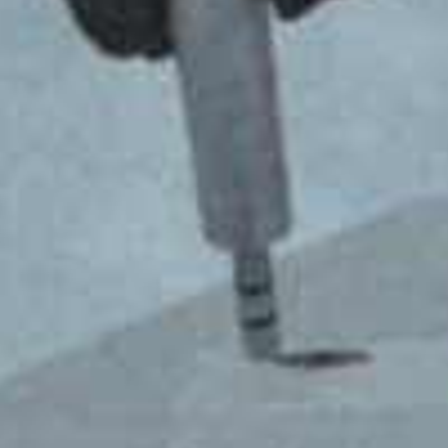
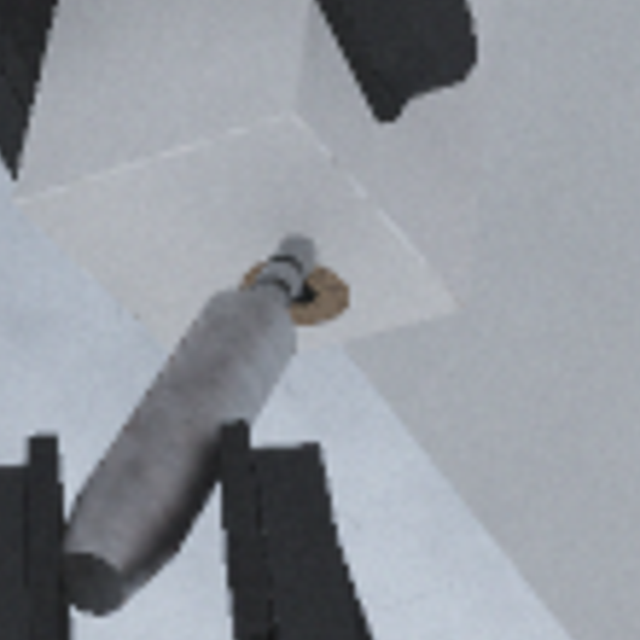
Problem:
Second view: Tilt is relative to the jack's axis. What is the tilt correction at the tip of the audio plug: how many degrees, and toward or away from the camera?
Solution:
22° toward the camera
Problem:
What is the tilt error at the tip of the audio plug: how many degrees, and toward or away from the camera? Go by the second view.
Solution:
22° away from the camera
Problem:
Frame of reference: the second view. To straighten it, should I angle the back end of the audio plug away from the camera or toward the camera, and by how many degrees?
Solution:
Away from the camera, 22 degrees
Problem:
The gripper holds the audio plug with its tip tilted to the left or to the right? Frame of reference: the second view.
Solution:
The tip is tilted to the right.
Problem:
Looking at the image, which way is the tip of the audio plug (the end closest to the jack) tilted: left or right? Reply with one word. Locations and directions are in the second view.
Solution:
right
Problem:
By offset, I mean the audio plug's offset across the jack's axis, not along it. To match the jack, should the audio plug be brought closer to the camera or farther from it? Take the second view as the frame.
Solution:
Farther
